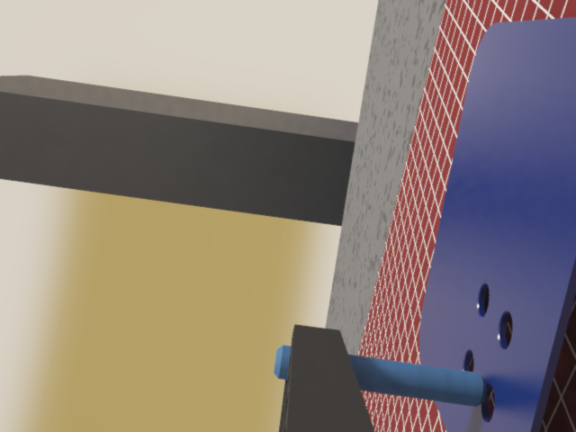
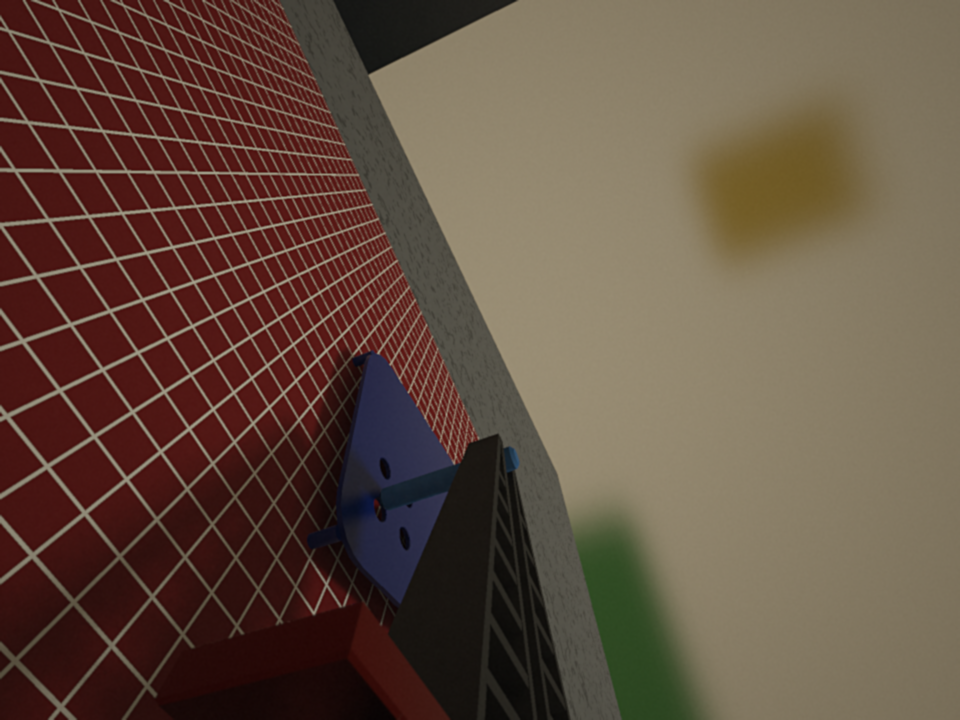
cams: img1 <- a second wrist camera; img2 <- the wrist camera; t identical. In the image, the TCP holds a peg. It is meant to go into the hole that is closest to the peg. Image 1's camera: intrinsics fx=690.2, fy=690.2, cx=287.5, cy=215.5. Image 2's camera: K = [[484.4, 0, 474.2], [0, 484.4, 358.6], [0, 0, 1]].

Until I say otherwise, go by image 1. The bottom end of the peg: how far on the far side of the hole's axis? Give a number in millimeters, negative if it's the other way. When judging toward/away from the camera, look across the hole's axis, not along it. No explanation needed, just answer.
3.8
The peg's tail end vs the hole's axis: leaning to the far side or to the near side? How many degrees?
Far side, 1°
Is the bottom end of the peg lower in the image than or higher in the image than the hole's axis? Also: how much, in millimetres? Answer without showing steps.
Higher, 2.9 mm
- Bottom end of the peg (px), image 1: (482, 390)
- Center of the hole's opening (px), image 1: (487, 403)
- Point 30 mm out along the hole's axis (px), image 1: (368, 387)
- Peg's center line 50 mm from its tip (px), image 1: (288, 362)
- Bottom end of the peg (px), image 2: (383, 500)
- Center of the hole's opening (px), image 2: (380, 509)
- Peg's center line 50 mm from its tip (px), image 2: (507, 459)
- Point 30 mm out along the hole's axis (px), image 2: (455, 485)
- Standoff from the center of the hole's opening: 0.2 mm
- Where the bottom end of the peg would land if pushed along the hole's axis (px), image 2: (382, 500)
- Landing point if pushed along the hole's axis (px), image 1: (483, 390)
